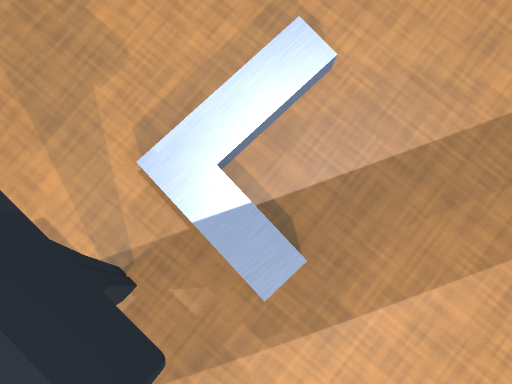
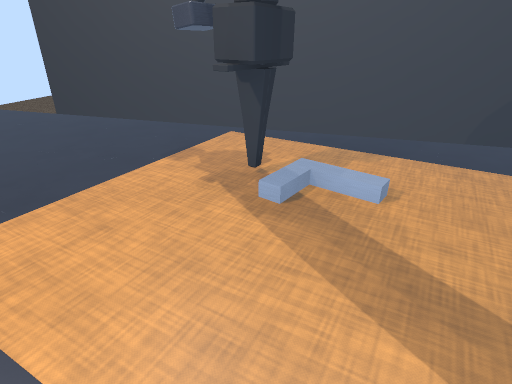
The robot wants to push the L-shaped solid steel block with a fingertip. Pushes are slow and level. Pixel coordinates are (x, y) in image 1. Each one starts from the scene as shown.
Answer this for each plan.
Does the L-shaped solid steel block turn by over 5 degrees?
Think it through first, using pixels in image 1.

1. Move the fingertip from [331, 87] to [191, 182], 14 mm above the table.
Center of mass: [239, 156]
Looking along the push, its line passes 2 mm right of the center of mass.
That leaves almost no lever to turn it.
Answer: No

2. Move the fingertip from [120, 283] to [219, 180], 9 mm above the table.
Center of mass: [239, 156]
Looking along the push, its line passes 1 mm right of the center of mass.
That leaves almost no lever to turn it.
Answer: No

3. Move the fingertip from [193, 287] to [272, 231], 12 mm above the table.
Center of mass: [239, 156]
Looking along the push, its line passes 40 mm right of the center of mass.
Pushing on the right turns it counterclockwise.
Answer: Yes

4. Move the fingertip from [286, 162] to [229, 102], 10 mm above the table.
Center of mass: [239, 156]
Looking along the push, its line passes 15 mm right of the center of mass.
Pushing on the right turns it counterclockwise.
Answer: Yes

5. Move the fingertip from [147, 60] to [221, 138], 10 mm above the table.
Center of mass: [239, 156]
Looking along the push, its line passes 1 mm right of the center of mass.
That leaves almost no lever to turn it.
Answer: No
